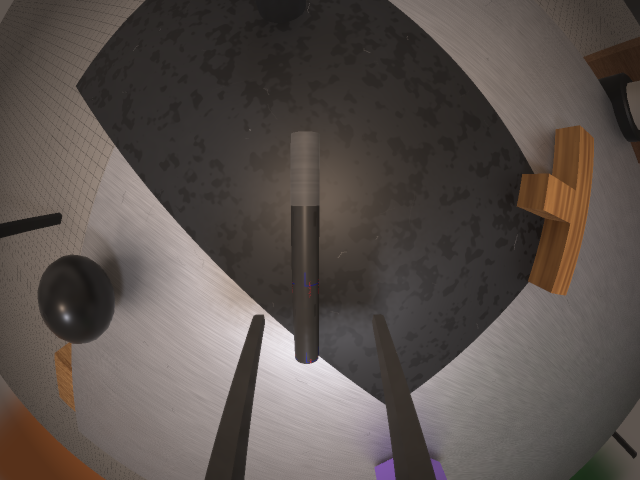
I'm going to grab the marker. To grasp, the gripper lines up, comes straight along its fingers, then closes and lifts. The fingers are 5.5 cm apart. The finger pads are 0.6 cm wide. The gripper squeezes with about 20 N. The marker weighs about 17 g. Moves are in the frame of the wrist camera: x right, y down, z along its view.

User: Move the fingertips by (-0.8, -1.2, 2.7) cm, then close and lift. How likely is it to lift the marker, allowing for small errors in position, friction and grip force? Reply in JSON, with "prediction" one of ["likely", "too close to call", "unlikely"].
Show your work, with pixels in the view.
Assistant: Open fingertips: (260, 286) and (351, 286)
Their height above the table: 0.8 cm
Way in: clear.
The fingers overlap it by 1.0 cm from their tips.
Width at the pads: 1.5 cm
Once gripped, the pads press on it head-on.
Weight: about 17 g
Center of mass: (305, 256)
The pads can hold that.
Answer: {"prediction": "likely"}
